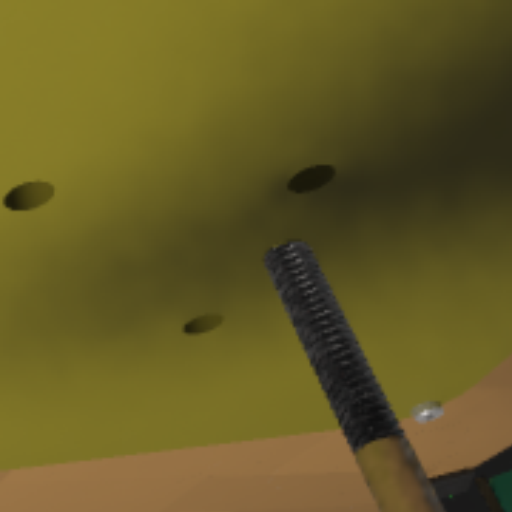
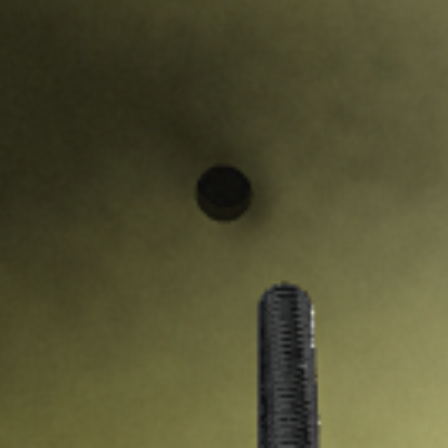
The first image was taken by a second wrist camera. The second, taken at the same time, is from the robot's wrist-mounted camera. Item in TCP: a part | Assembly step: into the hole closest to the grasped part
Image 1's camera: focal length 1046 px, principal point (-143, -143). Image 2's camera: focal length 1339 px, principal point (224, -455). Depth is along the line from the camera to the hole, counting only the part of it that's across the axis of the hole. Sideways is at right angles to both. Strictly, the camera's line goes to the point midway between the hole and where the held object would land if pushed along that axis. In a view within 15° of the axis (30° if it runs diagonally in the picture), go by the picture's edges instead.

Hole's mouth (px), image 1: (311, 178)
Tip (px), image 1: (286, 253)
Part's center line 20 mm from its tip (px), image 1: (384, 455)
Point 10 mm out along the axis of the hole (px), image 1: (357, 263)
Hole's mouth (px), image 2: (223, 193)
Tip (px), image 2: (285, 306)
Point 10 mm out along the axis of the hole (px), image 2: (219, 246)
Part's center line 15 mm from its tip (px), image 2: (288, 436)
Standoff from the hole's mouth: 8.8 mm
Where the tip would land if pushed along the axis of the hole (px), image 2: (284, 256)
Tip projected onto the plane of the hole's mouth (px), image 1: (248, 178)

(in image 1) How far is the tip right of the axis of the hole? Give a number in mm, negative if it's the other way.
-6.0

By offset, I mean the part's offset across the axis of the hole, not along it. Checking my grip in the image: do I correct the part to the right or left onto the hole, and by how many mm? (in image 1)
Right, 6.0 mm

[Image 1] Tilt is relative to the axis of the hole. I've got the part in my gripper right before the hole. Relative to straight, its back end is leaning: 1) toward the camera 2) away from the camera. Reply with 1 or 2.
1

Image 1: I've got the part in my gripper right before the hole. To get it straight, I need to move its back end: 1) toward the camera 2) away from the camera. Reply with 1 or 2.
2

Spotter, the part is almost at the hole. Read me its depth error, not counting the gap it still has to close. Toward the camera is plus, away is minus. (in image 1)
+5.8 mm

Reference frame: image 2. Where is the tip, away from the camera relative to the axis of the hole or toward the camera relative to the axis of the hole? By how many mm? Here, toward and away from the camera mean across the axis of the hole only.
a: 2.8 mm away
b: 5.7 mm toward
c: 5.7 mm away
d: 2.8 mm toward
c

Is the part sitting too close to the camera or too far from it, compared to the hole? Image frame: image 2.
Too far
